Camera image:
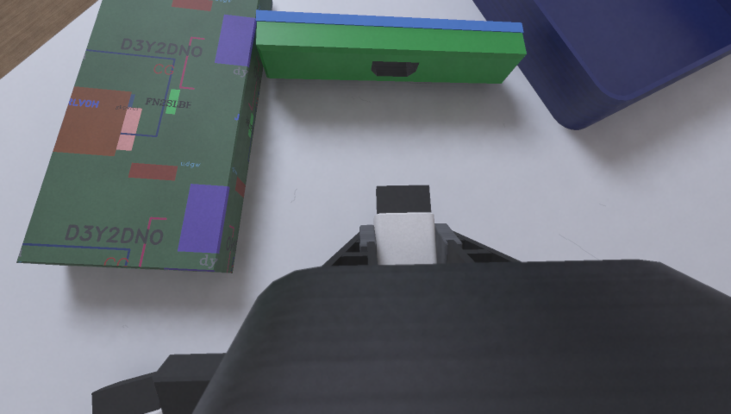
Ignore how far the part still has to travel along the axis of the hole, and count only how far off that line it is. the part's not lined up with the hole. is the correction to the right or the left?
to the right
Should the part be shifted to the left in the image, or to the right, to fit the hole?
It should be shifted to the right.
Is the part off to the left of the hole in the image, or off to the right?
It's off to the left.
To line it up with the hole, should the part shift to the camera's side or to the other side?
the other side
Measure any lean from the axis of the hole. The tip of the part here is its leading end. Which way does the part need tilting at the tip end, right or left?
Left
